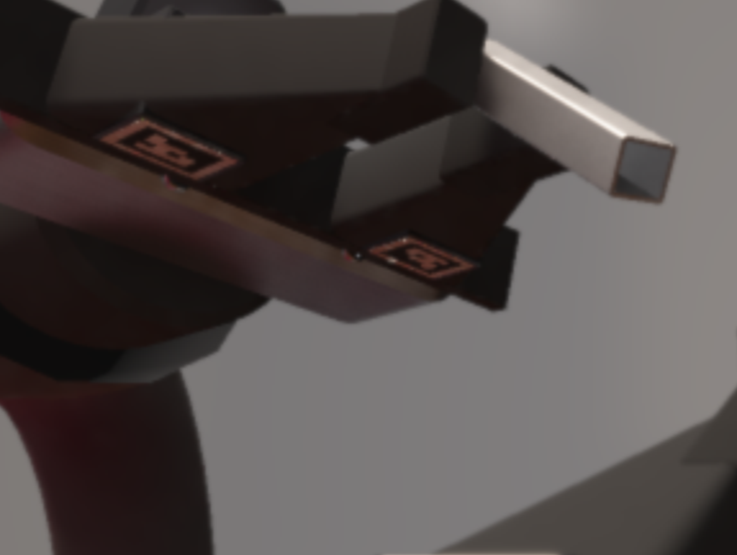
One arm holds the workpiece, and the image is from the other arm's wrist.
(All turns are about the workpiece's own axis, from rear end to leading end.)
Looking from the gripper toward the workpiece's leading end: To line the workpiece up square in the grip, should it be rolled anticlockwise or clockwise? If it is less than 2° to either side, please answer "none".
Anticlockwise
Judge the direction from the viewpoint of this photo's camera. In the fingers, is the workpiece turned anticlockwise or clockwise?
Anticlockwise
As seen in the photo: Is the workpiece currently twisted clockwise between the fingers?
No
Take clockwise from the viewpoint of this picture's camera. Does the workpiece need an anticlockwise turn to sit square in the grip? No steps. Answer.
No
